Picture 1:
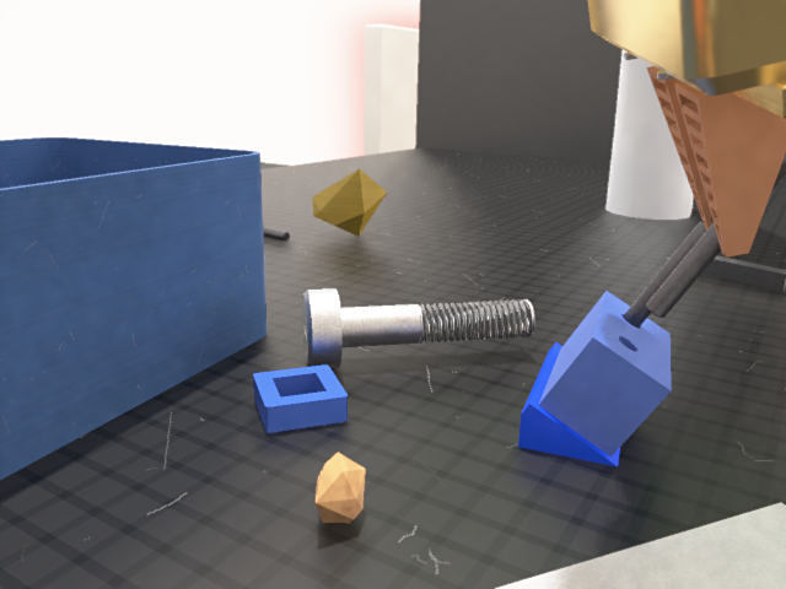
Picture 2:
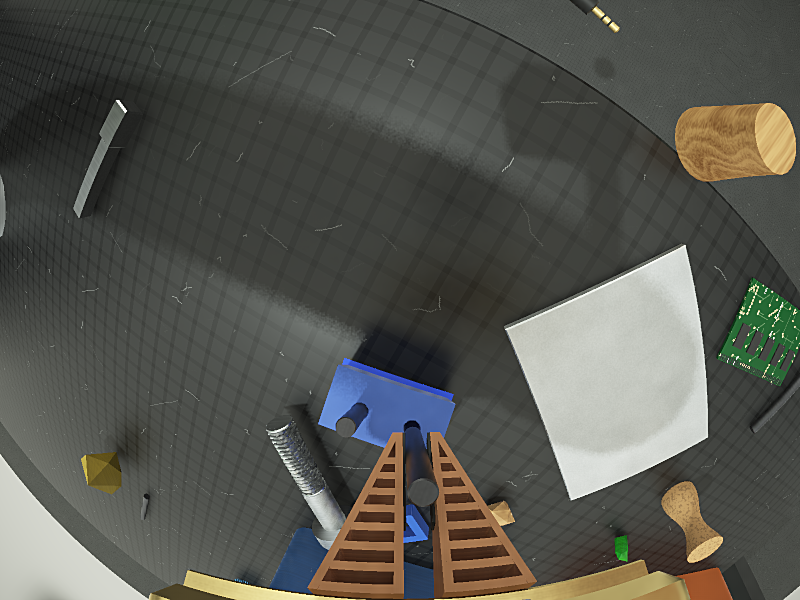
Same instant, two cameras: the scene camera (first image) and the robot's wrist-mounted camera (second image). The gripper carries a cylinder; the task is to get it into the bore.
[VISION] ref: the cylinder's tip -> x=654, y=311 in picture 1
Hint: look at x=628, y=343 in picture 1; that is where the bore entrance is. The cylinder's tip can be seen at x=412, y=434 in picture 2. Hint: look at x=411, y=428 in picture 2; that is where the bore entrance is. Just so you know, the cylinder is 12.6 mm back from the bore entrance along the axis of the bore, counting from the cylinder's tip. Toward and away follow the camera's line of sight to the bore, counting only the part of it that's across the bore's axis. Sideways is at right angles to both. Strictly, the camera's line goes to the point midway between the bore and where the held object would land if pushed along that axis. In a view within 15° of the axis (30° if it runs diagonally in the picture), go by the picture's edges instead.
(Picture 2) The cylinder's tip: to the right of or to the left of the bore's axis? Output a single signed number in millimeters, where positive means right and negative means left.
0.0
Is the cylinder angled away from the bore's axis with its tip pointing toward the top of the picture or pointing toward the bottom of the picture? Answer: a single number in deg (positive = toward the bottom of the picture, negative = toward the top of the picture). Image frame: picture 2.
0.0
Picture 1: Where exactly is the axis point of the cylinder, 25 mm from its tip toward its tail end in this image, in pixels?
x=711, y=243
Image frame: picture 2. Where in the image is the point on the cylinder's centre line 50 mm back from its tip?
x=420, y=475
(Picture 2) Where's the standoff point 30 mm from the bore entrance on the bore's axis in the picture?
x=414, y=444
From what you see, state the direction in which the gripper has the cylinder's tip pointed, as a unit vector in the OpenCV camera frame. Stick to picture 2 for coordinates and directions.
[0.00, 0.17, 0.98]
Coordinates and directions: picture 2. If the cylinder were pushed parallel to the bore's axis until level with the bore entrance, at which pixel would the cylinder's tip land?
x=411, y=429
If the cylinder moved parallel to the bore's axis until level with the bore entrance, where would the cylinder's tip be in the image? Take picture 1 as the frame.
x=627, y=343
